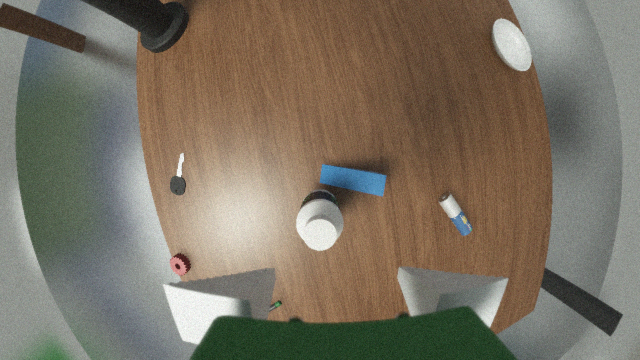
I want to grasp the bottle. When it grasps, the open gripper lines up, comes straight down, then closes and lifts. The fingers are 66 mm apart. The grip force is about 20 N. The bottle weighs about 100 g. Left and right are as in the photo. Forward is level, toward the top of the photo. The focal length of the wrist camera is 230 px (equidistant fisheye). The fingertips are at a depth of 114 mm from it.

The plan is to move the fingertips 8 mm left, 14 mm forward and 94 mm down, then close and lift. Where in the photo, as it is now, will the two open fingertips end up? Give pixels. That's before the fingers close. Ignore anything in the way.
(285, 207) and (358, 208)

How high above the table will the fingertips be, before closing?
84 mm

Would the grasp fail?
Yes

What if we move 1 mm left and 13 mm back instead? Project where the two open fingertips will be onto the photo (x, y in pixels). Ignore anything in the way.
(276, 292) and (394, 291)

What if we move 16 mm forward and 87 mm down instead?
(292, 207) and (368, 207)

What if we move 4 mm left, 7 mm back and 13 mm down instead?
(274, 272) and (384, 272)

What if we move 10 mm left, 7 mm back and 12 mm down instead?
(262, 273) and (374, 274)
